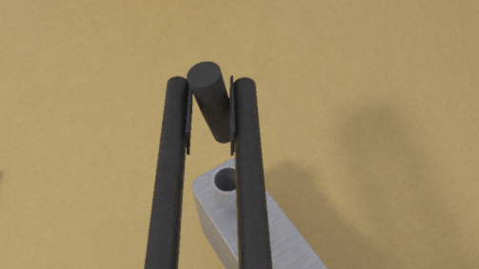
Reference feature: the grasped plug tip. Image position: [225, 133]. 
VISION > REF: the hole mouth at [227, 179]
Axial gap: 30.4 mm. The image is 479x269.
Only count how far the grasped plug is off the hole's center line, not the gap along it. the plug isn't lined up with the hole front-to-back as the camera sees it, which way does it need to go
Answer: forward, toward the camera
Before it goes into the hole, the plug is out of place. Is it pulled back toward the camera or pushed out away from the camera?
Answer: Pushed out
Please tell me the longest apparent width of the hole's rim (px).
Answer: 28
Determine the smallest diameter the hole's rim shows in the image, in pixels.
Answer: 24
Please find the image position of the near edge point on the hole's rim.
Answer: [229, 191]
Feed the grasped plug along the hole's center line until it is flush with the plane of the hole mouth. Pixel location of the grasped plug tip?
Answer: [230, 175]
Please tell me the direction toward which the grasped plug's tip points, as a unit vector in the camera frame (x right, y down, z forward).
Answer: [0.23, 0.67, 0.71]
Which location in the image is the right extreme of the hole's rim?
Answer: [241, 177]
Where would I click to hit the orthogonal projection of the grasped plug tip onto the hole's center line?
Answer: [221, 137]
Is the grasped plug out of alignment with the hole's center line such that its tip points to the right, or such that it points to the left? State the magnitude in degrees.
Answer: 7° right
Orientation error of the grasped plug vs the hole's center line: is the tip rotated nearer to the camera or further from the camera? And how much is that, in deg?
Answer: 1° further
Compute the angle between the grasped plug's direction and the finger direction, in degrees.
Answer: 83
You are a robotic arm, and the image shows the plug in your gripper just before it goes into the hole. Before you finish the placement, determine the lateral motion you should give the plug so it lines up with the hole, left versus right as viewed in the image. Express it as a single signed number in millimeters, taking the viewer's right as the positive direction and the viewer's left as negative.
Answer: -1.5 mm
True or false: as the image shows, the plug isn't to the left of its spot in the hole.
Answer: True
